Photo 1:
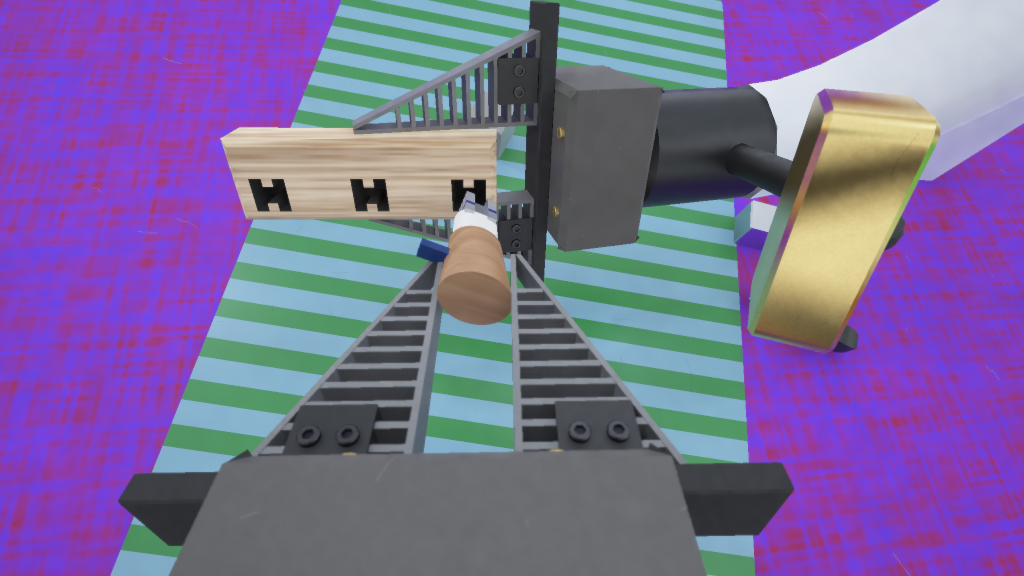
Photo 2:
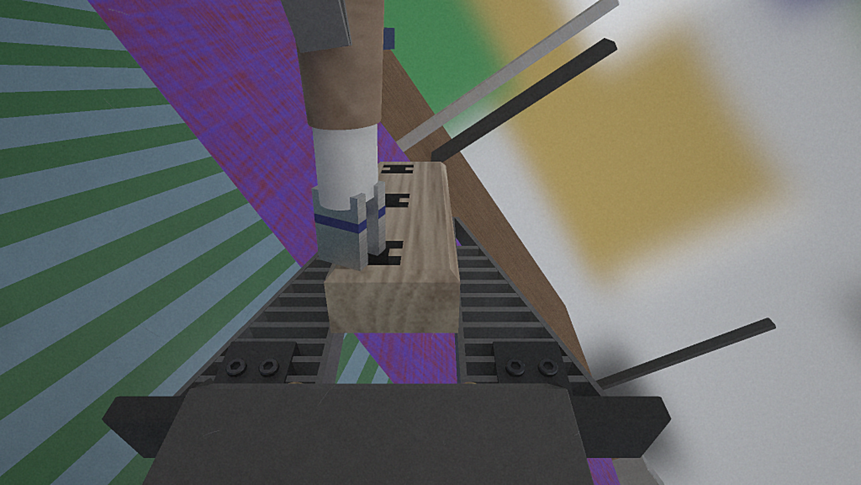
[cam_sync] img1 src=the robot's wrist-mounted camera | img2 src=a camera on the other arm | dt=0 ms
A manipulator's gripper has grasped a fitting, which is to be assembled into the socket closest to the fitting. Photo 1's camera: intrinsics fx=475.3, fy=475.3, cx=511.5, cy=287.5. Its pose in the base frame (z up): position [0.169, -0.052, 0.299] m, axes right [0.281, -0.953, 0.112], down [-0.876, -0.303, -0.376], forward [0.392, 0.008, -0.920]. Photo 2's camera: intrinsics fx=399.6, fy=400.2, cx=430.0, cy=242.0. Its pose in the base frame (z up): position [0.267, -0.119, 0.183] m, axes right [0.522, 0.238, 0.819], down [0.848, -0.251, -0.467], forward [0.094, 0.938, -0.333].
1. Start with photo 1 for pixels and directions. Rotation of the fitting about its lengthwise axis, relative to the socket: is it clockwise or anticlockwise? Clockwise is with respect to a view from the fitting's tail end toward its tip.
Clockwise
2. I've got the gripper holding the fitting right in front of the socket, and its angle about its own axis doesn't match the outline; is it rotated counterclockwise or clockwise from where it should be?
It's rotated 23.7° clockwise from where it should be.
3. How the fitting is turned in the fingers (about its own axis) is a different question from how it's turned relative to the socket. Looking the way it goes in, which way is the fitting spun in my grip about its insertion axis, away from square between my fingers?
Clockwise
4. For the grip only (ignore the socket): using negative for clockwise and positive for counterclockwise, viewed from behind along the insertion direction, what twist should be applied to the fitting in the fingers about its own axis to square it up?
24.6°
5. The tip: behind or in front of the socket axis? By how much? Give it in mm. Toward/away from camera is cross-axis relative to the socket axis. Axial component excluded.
Behind, 5.2 mm
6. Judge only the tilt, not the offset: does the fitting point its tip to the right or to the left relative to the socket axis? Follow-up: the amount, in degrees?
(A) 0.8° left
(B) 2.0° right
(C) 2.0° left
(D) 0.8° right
C
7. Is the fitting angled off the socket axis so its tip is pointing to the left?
Yes
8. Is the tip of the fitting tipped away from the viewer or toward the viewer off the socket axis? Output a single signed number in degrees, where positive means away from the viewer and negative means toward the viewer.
2.9
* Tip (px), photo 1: (475, 209)
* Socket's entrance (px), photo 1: (469, 195)
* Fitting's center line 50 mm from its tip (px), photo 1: (475, 267)
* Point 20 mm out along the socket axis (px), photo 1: (466, 216)
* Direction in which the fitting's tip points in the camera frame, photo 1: [-0.07, -0.51, 0.86]
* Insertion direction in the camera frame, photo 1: [-0.02, -0.55, 0.84]
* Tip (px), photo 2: (353, 254)
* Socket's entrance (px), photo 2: (376, 252)
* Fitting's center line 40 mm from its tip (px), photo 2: (344, 92)
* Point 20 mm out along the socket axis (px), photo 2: (371, 180)
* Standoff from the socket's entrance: 0.6 mm
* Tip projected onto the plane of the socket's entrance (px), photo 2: (353, 256)
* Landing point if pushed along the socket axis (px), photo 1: (475, 208)
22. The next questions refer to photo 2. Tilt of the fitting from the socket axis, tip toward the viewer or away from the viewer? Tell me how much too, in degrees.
Away, 2.8°
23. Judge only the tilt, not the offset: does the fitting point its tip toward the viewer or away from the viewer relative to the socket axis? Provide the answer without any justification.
Away
